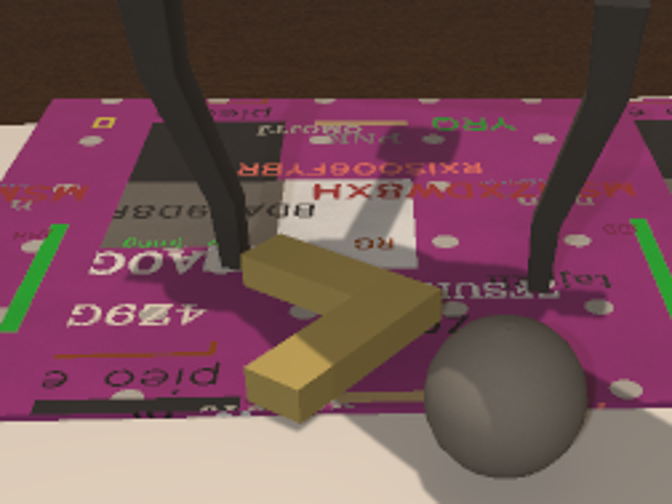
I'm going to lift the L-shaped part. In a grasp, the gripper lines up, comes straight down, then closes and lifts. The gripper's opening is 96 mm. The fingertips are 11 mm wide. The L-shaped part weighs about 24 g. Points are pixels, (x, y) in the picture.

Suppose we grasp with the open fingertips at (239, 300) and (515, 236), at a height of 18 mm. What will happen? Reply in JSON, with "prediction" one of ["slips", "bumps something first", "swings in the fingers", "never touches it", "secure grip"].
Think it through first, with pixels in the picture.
Way in: clear.
Between the pads: nothing. They close 7 mm short of it.
Answer: {"prediction": "never touches it"}
